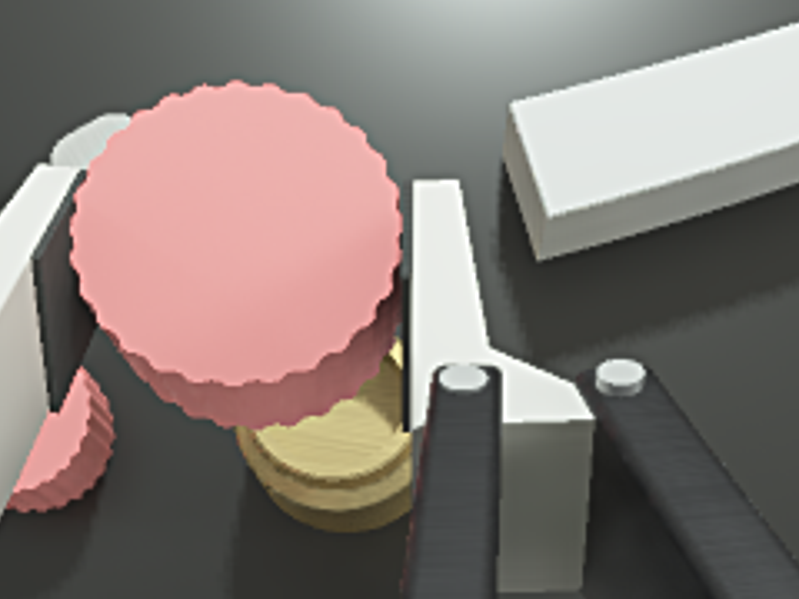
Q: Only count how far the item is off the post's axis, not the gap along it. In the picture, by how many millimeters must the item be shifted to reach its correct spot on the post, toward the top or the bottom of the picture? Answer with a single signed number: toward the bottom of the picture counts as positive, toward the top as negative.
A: -5.1 mm
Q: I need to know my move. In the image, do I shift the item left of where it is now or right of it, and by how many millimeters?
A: Right of it, 5.8 mm
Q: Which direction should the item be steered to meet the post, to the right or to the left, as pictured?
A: It should be steered to the right.
